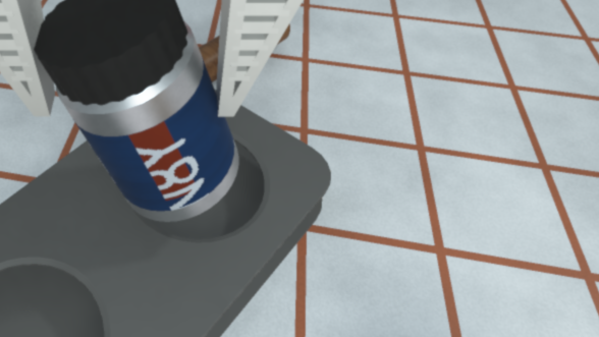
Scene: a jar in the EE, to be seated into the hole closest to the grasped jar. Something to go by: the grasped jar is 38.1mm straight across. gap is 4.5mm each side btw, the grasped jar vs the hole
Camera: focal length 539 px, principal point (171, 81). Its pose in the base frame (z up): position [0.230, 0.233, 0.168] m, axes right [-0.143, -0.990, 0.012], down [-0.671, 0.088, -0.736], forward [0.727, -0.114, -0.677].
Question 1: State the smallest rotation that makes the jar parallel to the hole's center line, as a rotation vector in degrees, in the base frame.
[19, -3, 0]

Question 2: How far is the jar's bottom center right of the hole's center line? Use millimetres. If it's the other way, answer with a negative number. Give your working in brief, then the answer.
Bottom at (181, 171), hole at (196, 177)
Gap along the axis ≈ 14.3 mm
Pushed straight in, it lands at (180, 198)
Its miss has a component of 15.0 px left
Scale that way ≈ 2.94 px/mm
Offset = 15.0 / 2.94 = 5.1 mm
So: -5.1

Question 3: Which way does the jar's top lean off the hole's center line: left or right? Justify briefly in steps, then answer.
Bottom at (181, 171)
50 mm back along its center line: (122, 56)
If it were straight, that would be at (186, 49)
The difference has a component of 64.1 px left
At about 3.91 px/mm, that's 64.1 / 3.91 = 16.4 mm
Its top leans asin(16.4 / 50) = 19° that way, so its bottom points right
So: left

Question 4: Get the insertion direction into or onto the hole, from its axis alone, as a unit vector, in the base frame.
[0.00, 0.00, -1.00]

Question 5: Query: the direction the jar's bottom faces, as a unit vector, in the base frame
[-0.05, -0.32, -0.94]

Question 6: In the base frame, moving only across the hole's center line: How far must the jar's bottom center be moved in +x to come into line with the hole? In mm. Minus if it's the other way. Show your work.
Move right ≈ 5.1 mm, along [-0.21, -0.98, 0.00]
Move away from the camera ≈ 9.3 mm, along [0.98, -0.21, 0.00]
x: 5.1 × -0.21 + 9.3 × 0.98 = 8.0 mm
So: +8.0

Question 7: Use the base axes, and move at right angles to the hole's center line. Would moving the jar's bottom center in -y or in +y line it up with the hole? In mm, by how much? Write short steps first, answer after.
Move right ≈ 5.1 mm, along [-0.21, -0.98, 0.00]
Move away from the camera ≈ 9.3 mm, along [0.98, -0.21, 0.00]
y: 5.1 × -0.98 + 9.3 × -0.21 = -7.0 mm
So: -y, 7.0 mm

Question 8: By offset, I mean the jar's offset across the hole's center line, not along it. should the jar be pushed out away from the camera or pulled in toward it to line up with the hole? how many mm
pushed out away from the camera, 9.3 mm

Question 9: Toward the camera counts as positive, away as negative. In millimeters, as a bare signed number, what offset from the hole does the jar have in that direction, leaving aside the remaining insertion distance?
9.3

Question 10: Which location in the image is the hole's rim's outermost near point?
(193, 237)

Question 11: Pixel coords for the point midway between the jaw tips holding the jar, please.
(134, 104)

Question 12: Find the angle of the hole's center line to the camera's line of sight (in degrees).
37 degrees

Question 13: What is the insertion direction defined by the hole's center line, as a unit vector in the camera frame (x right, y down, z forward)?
[-0.01, 0.74, 0.68]

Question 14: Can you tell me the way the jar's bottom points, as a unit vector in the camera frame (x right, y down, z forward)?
[0.32, 0.70, 0.64]
